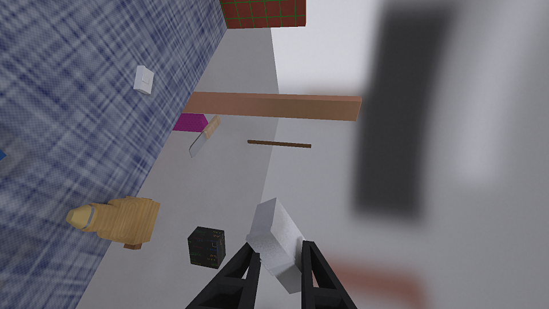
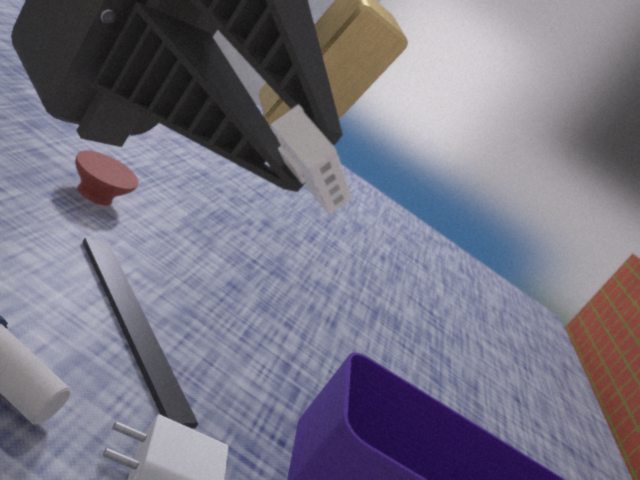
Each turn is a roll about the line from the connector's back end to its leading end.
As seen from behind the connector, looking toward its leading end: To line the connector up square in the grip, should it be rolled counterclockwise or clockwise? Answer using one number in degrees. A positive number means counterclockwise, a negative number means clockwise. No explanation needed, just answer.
-32
